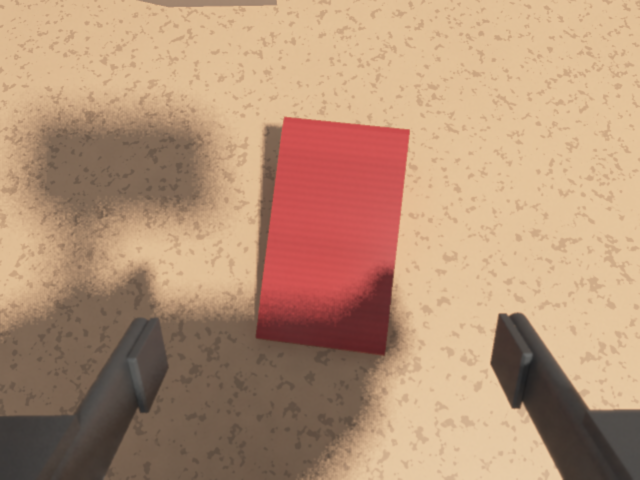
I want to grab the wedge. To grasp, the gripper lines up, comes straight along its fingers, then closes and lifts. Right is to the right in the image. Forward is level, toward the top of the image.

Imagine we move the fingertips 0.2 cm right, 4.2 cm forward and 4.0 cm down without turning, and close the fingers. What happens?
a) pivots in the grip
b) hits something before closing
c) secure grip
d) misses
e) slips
c

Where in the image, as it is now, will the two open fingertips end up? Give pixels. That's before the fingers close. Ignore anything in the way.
(224, 229) and (442, 226)

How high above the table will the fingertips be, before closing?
1.1 cm
